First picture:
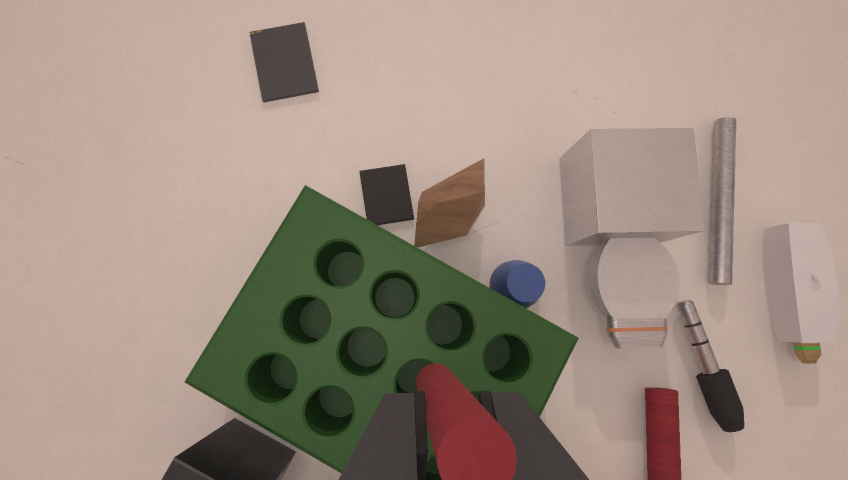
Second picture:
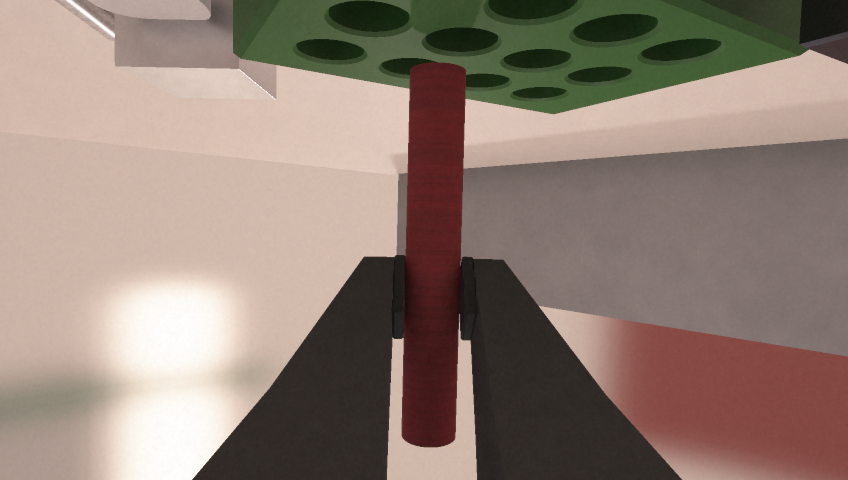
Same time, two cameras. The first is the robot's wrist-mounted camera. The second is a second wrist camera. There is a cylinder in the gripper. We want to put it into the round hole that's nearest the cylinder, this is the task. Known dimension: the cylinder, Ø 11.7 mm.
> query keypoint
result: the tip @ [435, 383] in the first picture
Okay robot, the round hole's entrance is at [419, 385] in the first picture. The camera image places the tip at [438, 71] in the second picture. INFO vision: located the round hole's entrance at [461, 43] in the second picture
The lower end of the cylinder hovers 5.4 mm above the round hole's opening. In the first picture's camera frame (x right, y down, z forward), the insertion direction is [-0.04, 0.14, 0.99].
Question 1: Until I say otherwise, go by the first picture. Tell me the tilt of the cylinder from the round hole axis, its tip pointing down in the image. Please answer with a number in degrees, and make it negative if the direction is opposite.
0
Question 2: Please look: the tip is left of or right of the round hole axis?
Right
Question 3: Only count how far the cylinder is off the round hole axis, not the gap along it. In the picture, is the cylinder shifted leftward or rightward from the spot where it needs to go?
It's shifted rightward.
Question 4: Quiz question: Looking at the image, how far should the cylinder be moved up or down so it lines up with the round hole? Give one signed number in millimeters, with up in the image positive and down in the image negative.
-1.3 mm
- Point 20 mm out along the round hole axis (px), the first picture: [422, 396]
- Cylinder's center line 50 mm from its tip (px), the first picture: [455, 419]
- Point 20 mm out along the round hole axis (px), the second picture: [458, 141]
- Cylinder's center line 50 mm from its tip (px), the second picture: [431, 309]
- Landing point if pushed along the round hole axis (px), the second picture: [438, 44]
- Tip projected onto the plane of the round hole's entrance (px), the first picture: [434, 380]
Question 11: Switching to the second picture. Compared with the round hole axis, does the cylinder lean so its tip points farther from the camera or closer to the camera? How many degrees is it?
0 degrees
